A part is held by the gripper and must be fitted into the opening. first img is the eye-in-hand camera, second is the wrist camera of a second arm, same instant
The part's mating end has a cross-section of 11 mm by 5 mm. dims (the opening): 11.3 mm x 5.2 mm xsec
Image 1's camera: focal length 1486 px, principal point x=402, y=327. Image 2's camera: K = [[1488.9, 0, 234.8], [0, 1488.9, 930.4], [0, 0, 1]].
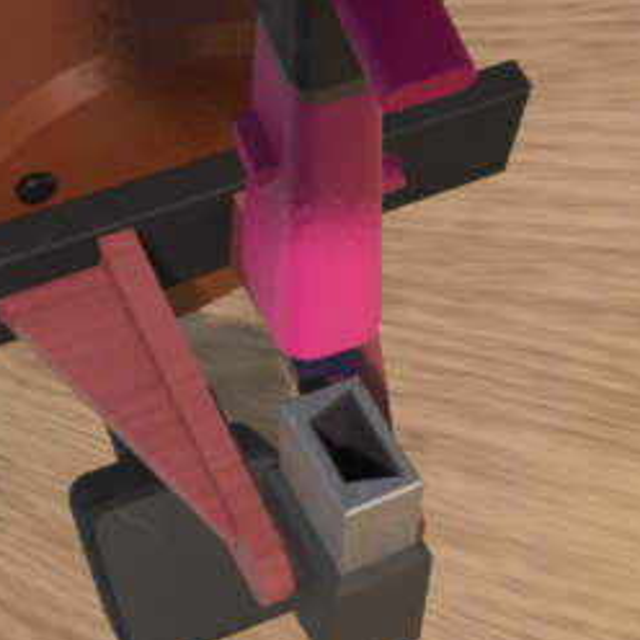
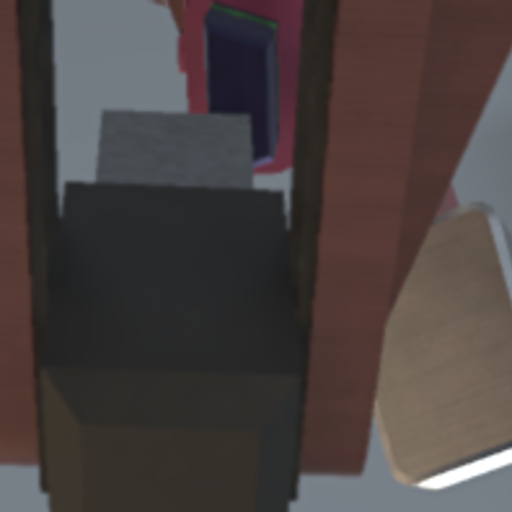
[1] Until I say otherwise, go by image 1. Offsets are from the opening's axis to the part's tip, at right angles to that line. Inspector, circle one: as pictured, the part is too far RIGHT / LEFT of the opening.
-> Left

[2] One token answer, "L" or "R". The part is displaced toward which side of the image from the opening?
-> L

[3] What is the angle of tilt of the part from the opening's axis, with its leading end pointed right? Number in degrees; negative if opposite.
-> -1

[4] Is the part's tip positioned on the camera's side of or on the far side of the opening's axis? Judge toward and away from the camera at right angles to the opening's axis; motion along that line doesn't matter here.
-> camera's side

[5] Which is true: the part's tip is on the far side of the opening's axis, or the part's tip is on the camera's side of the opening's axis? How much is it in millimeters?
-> camera's side, 1.1 mm

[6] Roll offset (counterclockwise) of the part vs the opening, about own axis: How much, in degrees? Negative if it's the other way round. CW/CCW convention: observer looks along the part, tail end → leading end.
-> -5

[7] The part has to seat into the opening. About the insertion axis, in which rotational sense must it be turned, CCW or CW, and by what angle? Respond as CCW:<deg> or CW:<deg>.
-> CCW:5

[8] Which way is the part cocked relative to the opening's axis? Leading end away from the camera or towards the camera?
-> away

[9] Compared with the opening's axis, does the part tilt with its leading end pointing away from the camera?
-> yes
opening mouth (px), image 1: x=351, y=441
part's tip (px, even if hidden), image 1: x=309, y=338
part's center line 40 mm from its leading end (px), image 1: x=317, y=99
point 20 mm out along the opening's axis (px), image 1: x=359, y=324
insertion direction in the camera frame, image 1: [-0.06, 0.62, 0.78]
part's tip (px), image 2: x=238, y=105
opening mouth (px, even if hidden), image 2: x=173, y=234
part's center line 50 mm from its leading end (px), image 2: x=270, y=17
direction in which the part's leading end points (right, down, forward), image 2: [-0.07, 0.61, -0.79]
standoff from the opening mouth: 18.8 mm
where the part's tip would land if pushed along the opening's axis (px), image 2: x=244, y=218
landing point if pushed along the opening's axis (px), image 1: x=306, y=448
